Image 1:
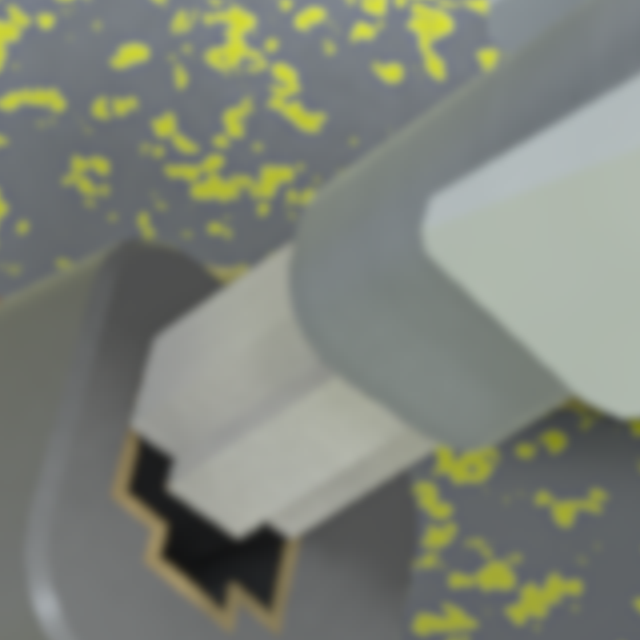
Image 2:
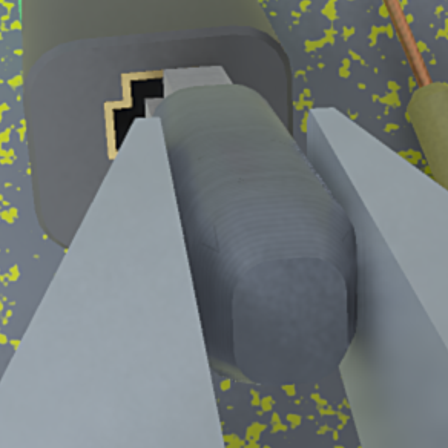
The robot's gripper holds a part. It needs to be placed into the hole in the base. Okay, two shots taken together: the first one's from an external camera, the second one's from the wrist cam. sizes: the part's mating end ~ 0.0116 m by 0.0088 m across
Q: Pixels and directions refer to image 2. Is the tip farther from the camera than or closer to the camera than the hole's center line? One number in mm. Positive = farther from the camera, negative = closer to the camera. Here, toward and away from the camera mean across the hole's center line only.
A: -0.5
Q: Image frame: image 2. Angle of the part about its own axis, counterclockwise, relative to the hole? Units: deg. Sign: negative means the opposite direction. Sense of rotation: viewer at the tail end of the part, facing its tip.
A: -2
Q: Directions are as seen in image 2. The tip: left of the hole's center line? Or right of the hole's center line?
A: Right
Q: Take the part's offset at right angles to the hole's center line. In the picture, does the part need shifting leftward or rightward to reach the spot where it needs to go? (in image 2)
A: It needs shifting leftward.
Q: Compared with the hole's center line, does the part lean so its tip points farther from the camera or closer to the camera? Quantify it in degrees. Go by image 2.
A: 9 degrees farther
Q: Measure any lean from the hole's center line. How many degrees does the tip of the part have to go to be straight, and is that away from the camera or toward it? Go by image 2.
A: 9°, toward the camera
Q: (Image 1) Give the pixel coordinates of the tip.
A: (220, 439)
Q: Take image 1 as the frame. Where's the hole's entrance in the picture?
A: (210, 505)
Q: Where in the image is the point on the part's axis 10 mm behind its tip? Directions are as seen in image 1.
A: (337, 362)
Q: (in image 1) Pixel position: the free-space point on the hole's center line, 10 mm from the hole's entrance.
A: (347, 446)
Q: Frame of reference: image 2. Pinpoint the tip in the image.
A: (193, 116)
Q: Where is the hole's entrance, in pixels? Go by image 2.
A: (163, 125)
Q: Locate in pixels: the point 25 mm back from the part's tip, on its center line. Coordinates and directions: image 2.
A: (227, 187)
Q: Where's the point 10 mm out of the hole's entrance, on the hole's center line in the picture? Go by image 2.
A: (173, 164)
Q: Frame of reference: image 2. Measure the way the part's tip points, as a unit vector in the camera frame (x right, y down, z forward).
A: [-0.14, -0.21, 0.97]
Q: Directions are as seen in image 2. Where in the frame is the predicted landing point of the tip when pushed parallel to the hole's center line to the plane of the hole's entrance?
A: (192, 112)
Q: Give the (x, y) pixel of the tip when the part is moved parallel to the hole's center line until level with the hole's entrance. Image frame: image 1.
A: (207, 445)
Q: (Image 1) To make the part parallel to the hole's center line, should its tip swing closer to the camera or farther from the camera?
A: Closer
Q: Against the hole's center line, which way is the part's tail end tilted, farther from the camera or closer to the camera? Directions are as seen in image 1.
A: Closer
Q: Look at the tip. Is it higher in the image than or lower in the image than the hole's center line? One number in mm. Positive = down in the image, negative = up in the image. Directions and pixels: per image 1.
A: -3.1
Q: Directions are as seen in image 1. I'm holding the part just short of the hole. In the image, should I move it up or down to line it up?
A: down
